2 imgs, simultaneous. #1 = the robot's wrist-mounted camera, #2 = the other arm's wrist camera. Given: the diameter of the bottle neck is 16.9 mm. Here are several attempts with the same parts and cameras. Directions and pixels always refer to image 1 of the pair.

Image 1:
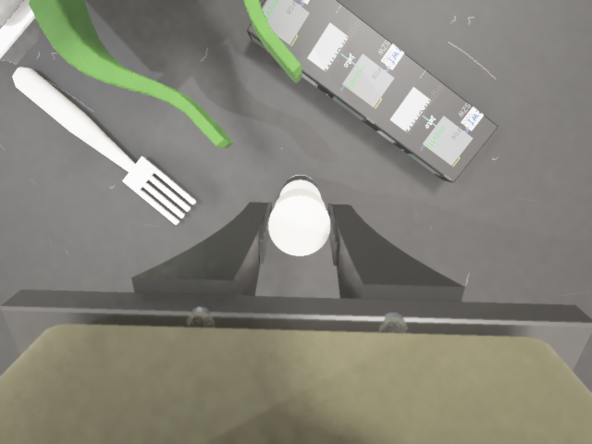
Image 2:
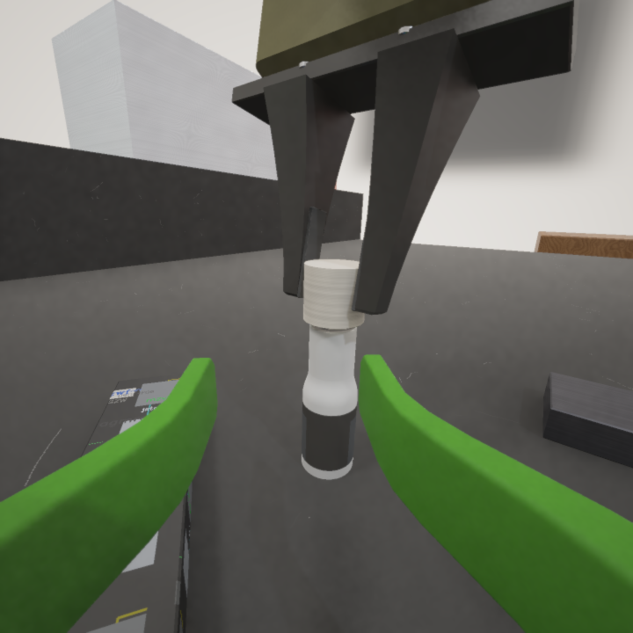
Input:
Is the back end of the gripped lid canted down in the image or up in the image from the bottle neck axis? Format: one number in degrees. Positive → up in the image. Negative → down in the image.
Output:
0
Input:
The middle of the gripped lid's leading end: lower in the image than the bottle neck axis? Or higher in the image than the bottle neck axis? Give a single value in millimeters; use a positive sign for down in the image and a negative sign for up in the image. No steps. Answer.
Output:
0
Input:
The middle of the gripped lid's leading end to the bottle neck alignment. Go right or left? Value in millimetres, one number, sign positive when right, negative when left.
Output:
0
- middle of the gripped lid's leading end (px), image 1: [299, 214]
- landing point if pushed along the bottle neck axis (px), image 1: [299, 213]

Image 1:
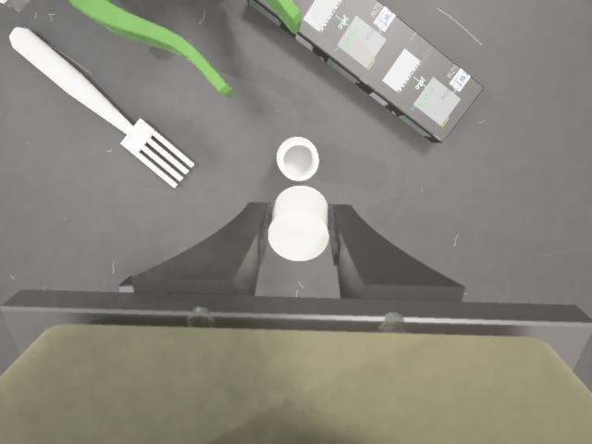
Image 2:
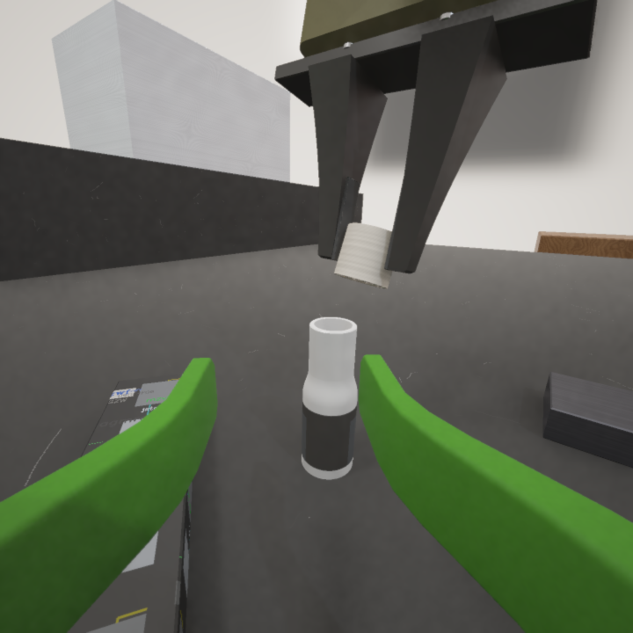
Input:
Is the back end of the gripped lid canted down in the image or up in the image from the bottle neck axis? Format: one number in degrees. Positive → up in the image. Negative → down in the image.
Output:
-18
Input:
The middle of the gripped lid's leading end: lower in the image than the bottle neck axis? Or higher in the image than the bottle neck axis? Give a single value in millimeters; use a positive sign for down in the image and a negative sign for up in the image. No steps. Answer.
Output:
19
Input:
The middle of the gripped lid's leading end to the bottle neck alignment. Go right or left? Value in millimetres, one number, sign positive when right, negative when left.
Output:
-1
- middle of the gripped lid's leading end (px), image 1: [301, 209]
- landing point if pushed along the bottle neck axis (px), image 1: [300, 204]
